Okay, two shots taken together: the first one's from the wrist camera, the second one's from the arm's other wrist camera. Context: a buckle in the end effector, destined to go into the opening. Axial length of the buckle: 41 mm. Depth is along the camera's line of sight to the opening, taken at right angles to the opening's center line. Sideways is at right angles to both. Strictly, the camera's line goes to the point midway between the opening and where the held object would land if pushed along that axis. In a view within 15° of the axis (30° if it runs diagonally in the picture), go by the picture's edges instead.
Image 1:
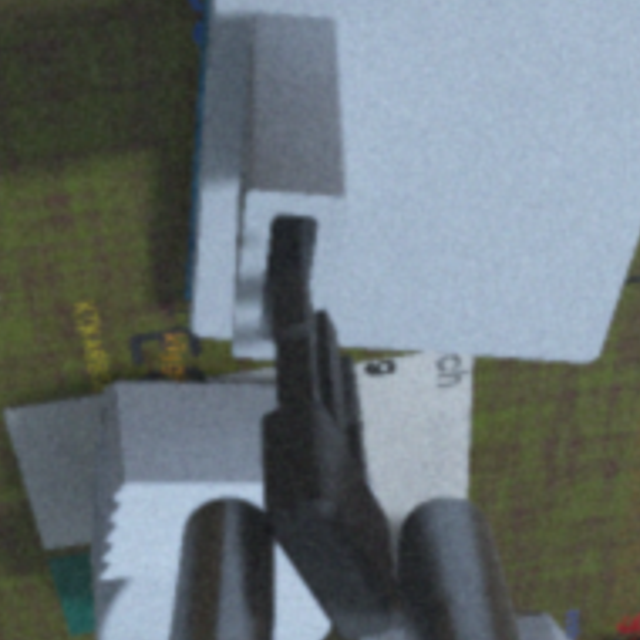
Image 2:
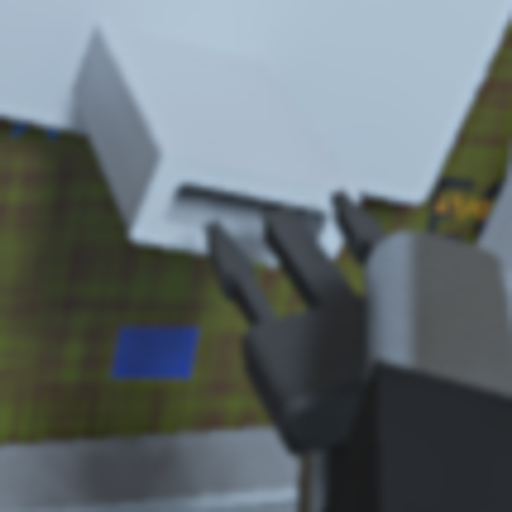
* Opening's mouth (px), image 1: (287, 281)
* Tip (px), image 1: (313, 321)
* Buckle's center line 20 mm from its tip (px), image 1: (323, 436)
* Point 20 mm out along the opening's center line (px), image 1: (287, 388)
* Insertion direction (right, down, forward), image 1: [0.00, -0.66, 0.75]
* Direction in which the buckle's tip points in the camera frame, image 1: [-0.04, -0.66, 0.75]
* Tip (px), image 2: (277, 221)
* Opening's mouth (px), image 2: (248, 216)
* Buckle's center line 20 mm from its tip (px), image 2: (331, 301)
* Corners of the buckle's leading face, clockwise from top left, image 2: (203, 224), (345, 188), (347, 219), (207, 255)
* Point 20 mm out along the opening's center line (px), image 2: (295, 298)
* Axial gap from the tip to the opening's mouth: 7 mm
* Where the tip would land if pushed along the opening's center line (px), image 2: (261, 194)
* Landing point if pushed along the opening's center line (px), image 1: (313, 285)
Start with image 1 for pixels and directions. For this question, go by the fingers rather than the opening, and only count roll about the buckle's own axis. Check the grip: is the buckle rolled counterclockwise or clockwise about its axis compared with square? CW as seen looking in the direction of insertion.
Counterclockwise
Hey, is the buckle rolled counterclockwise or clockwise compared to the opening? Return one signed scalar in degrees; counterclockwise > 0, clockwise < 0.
27
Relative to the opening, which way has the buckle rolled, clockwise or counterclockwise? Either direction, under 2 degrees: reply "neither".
Counterclockwise
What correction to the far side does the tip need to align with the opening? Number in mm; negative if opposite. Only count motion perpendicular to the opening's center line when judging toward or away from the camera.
-1
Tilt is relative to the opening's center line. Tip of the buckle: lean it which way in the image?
Right
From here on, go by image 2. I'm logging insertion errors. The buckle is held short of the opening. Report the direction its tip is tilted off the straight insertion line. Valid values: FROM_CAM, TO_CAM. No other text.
FROM_CAM
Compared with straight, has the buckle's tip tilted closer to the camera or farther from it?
Farther from the camera.
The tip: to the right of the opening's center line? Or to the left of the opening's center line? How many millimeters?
3 mm right
